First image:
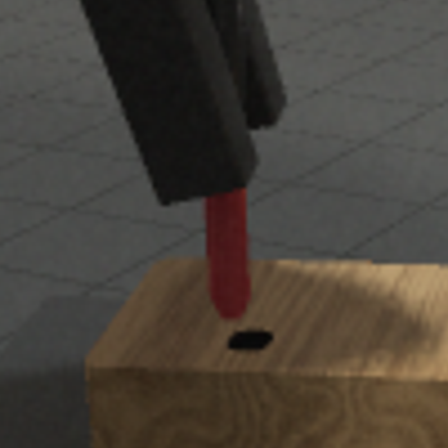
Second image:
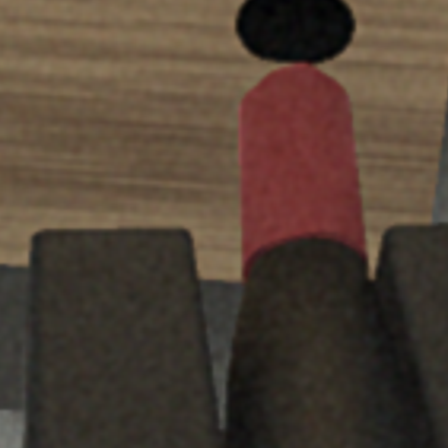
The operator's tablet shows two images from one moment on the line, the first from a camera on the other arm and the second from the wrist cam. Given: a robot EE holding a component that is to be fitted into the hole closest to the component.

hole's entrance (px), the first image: (250, 340)
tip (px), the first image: (231, 315)
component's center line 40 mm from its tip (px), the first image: (215, 15)
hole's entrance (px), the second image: (295, 25)
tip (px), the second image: (292, 85)
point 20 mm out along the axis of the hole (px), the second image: (308, 205)
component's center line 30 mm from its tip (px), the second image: (314, 397)
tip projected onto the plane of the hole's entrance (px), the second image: (290, 57)
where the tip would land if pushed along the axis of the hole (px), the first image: (232, 339)
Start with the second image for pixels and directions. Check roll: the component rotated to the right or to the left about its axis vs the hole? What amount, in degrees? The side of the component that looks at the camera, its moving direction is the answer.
left, 21.6°
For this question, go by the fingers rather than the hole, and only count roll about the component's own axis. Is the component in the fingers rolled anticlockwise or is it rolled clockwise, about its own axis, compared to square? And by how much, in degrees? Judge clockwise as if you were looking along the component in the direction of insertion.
anticlockwise, 21.2°
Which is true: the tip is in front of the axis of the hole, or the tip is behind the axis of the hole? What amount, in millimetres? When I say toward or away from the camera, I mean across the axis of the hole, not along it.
behind, 2.4 mm
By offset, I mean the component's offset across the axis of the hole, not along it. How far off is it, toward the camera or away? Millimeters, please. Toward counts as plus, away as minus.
-2.4 mm
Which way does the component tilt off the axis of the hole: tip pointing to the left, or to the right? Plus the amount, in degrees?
0.0°
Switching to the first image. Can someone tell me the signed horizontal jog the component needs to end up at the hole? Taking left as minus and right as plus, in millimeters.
+2.3 mm
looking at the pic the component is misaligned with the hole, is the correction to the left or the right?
to the right
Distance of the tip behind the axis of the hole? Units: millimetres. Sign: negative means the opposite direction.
0.7
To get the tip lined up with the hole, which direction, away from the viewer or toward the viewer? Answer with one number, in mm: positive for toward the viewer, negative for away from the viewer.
0.7
